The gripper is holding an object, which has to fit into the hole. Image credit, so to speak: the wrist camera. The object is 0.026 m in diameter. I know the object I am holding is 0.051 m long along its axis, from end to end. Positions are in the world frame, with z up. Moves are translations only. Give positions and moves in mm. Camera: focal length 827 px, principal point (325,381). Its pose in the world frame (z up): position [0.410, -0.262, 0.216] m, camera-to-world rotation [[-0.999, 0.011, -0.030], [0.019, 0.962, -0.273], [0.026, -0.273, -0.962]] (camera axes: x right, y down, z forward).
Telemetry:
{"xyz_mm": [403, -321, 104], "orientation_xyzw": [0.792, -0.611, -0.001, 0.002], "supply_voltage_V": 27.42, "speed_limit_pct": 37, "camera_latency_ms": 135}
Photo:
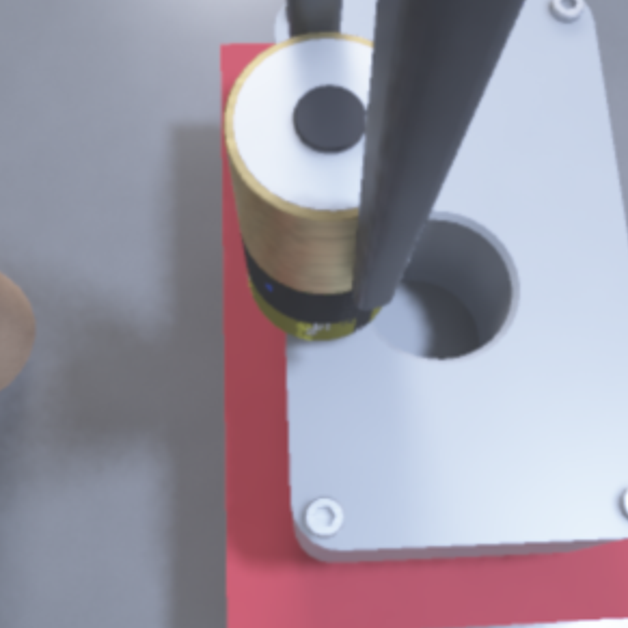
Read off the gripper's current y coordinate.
-321
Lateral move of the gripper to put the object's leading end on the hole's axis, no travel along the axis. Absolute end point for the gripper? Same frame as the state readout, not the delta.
[381, -319, 104]
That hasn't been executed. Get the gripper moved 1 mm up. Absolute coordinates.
[403, -321, 105]
